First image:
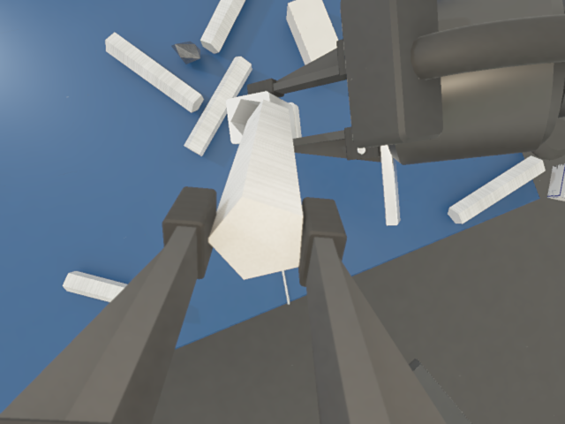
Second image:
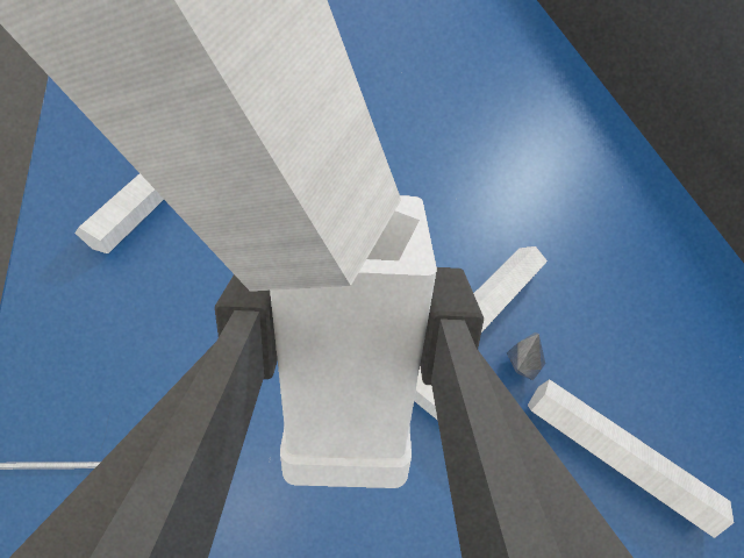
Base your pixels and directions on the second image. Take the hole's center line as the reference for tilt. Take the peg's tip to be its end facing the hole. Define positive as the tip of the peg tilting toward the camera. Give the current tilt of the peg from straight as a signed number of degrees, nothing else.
-15

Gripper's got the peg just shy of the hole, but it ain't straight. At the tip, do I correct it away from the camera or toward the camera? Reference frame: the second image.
Toward

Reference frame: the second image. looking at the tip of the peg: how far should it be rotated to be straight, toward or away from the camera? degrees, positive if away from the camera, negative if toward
-15°

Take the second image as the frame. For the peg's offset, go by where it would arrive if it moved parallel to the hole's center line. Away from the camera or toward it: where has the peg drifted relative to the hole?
Toward it

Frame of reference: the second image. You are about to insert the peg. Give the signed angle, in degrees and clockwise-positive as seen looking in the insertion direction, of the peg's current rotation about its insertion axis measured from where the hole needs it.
+12°

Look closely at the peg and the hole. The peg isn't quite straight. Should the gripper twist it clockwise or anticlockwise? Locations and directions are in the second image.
anticlockwise

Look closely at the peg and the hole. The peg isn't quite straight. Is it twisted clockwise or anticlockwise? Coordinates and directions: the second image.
clockwise

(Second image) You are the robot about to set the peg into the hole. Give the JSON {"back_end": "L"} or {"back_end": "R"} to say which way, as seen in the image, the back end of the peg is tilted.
{"back_end": "L"}

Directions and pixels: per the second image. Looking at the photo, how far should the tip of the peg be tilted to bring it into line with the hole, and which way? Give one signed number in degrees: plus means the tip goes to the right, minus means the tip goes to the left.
-22°

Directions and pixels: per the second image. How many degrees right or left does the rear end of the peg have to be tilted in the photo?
22° right.

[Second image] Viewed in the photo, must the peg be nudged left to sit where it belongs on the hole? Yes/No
No
